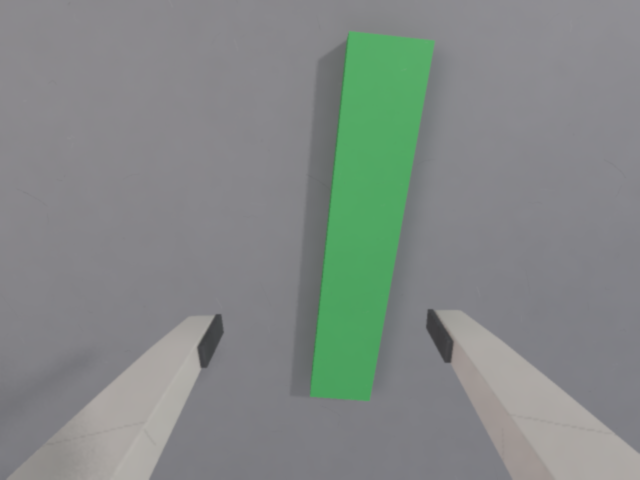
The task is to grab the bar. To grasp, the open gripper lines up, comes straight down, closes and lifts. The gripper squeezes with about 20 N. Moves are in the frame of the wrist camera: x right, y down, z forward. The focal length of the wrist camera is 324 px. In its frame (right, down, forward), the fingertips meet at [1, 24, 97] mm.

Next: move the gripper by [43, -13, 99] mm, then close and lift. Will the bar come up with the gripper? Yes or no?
No
